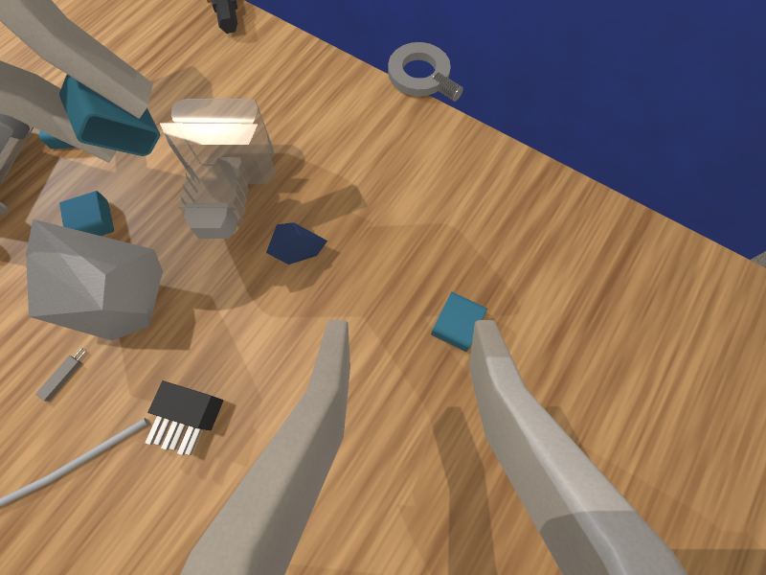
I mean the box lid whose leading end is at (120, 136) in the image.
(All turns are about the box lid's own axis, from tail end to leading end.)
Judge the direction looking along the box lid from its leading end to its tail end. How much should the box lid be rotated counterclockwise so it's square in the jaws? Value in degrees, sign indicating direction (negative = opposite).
-7
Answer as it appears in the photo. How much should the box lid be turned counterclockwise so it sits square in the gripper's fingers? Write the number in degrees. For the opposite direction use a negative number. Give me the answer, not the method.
-7
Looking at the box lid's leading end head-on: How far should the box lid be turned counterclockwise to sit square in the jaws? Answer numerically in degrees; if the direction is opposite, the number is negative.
-7
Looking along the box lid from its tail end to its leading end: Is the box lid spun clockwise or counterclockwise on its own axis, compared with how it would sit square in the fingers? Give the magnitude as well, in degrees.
Clockwise, 7 deg
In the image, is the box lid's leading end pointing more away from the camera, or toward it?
Toward
